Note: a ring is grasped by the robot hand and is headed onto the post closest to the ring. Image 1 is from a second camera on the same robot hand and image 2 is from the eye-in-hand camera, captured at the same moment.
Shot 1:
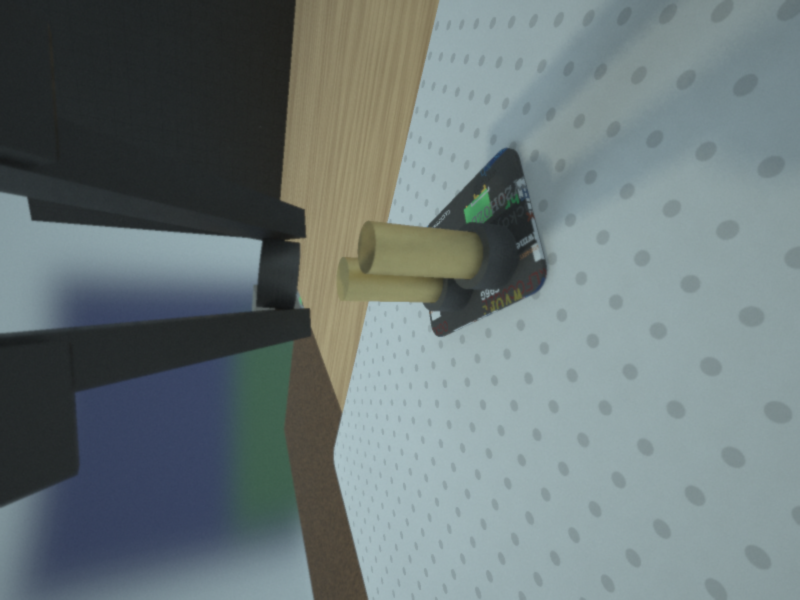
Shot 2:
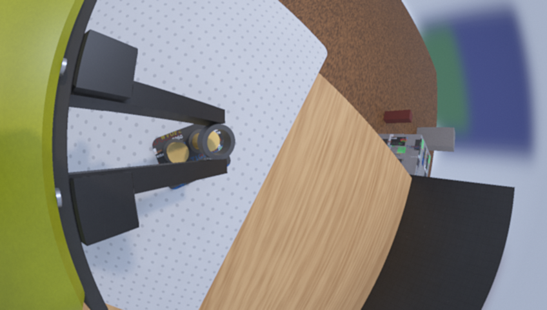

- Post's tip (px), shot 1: [342, 278]
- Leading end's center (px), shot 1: [296, 276]
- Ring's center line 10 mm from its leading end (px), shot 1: [266, 273]
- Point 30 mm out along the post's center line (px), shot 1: [254, 275]
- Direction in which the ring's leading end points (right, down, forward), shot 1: [0.94, 0.09, 0.32]
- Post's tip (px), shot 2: [209, 140]
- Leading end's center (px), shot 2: [212, 140]
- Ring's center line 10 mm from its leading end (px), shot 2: [218, 142]
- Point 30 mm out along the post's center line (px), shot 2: [220, 140]
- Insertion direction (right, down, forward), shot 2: [-0.53, -0.06, 0.85]
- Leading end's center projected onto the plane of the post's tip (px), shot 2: [207, 141]
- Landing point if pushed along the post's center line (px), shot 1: [343, 278]

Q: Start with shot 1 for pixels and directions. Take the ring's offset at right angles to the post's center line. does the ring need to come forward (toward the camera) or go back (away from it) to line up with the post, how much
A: back, 1.8 mm

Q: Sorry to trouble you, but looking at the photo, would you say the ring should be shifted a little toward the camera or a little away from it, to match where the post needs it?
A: away

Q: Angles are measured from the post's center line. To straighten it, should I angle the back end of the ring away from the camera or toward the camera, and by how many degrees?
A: Toward the camera, 7 degrees

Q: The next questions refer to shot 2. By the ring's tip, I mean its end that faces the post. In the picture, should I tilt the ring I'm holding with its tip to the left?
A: No

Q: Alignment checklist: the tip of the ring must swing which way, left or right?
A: right
